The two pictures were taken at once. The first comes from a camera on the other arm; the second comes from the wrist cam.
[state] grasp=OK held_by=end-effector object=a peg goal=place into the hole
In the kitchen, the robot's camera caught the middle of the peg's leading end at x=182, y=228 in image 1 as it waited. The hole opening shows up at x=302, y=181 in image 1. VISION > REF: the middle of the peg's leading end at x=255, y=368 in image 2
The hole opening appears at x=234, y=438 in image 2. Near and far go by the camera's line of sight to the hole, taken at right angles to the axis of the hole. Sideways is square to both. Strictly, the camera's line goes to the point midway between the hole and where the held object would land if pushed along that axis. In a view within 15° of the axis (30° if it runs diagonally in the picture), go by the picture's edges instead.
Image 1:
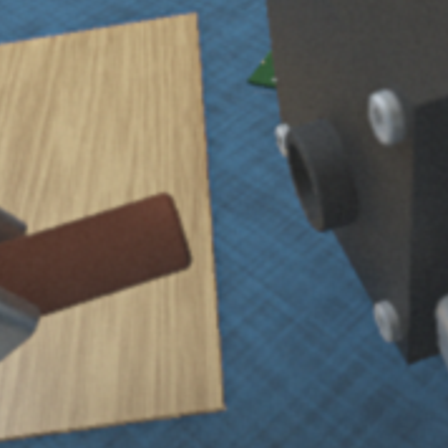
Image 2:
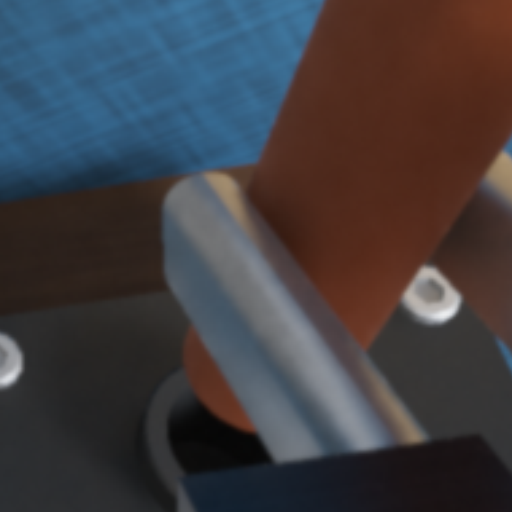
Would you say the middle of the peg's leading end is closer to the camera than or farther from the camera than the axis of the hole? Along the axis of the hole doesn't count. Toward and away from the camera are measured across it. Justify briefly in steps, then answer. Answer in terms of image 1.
Image 1: leading end at x=182, y=228, hole at x=302, y=181
Image 2: leading end at x=255, y=368, hole at x=234, y=438
Let g be the gap along the axis, d the offset away from image 1's camera, and s the offset downward in image 1
s ≈ 1.3 mm
In image 1 it looks 21.1 mm out along the axis: 0.98 g + 0.2 d = 21.1
In image 2 it looks 6.7 mm out along the axis: 0.39 g + 0.92 d + 0.01 s = 6.7
Solving: g = 21.9 mm, d = -2.0 mm
Final answer: Closer
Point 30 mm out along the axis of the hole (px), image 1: x=133, y=235
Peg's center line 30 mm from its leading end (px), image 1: x=3, y=285
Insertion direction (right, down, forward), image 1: [0.95, -0.30, 0.11]
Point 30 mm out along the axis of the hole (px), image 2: x=297, y=327
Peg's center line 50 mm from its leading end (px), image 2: x=406, y=87
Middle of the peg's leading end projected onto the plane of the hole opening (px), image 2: x=214, y=445
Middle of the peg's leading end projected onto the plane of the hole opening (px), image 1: x=307, y=188
